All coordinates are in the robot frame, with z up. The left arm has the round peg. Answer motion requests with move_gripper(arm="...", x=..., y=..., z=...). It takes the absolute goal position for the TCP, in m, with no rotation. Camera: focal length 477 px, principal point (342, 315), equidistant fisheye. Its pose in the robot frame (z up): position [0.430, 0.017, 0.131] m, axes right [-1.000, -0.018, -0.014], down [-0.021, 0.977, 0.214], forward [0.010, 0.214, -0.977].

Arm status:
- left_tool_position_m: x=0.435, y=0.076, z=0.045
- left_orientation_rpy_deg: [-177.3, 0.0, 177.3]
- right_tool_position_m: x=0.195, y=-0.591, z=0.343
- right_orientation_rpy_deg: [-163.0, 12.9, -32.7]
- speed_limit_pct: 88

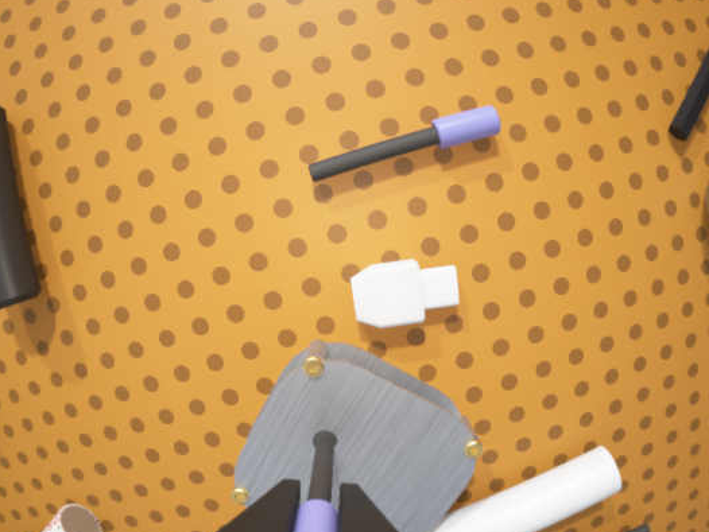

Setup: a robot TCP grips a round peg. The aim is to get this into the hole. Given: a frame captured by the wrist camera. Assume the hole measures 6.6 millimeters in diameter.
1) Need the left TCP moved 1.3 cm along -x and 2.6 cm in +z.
move_gripper(arm="left", x=0.422, y=0.076, z=0.071)
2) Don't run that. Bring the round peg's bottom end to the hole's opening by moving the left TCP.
move_gripper(arm="left", x=0.435, y=0.074, z=0.045)
